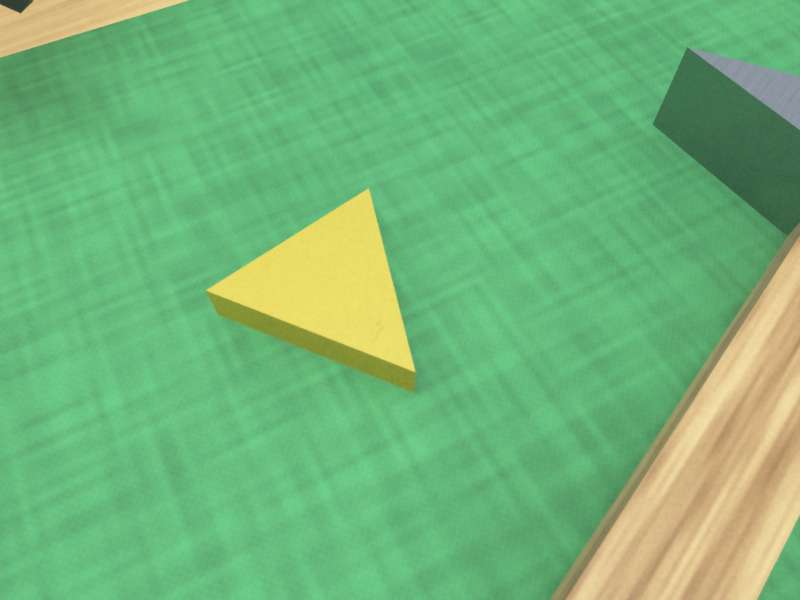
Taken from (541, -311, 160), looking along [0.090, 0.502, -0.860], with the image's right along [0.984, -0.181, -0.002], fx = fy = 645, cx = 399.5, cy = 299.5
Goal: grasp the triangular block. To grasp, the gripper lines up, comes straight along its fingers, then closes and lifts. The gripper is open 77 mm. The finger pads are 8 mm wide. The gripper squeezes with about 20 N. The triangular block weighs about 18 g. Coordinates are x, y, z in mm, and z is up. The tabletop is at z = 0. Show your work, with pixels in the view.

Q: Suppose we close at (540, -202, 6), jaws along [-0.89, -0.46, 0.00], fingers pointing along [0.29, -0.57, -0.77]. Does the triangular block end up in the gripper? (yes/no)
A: Open fingertips: (213, 325) and (432, 191)
Their height above the table: 6 mm
Way in: clear.
The fingers overlap it by 11 mm from their tips.
Width at the pads: 55 mm
Once gripped, the pads press on it head-on.
Weight: about 18 g
Center of mass: (331, 291)
The pads can hold that.
Answer: yes
